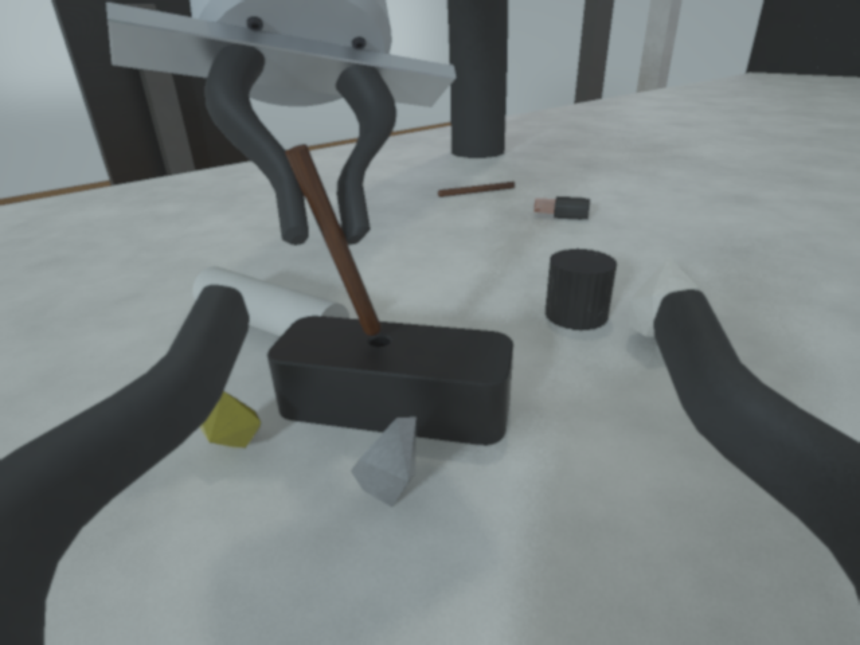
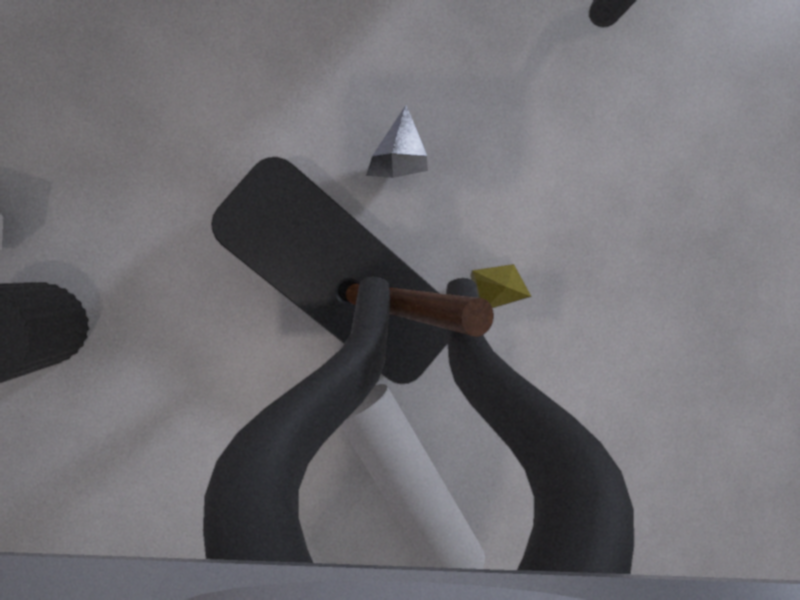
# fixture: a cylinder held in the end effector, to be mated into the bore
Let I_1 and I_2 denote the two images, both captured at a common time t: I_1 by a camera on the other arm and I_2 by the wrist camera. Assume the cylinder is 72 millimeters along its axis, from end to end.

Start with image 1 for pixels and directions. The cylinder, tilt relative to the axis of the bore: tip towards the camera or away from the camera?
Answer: away
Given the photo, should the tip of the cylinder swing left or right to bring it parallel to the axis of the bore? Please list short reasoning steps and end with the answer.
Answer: Tip at [374, 333]
50 mm back along its center line: [324, 215]
If it were straight, that would be at [363, 203]
The difference has a component of 39.2 px left
At about 3.11 px/mm, that's 39.2 / 3.11 = 12.6 mm
Its back end leans asin(12.6 / 50) = 15° that way, so its tip points right
So: left
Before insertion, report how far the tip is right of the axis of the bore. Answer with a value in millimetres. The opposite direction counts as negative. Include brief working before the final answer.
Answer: Tip at [374, 333], bore at [379, 340]
Gap along the axis ≈ 3.2 mm
Pushed straight in, it lands at [375, 340]
Its miss has a component of 4.3 px left
Scale that way ≈ 2.65 px/mm
Offset = 4.3 / 2.65 = 1.6 mm
So: -1.6
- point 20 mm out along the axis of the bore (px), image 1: [375, 293]
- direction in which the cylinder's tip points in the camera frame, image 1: [0.26, 0.77, 0.59]
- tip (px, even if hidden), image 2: [353, 293]
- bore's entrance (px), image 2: [348, 291]
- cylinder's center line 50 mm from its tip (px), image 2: [420, 306]
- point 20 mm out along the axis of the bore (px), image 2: [350, 295]
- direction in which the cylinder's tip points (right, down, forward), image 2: [-0.42, -0.08, 0.91]
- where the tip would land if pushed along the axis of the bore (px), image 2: [353, 293]
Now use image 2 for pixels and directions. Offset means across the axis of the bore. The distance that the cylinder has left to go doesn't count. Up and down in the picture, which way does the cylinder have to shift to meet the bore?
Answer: Up
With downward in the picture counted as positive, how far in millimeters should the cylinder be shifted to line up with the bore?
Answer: -0.6 mm
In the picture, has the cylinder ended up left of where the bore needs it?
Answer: No
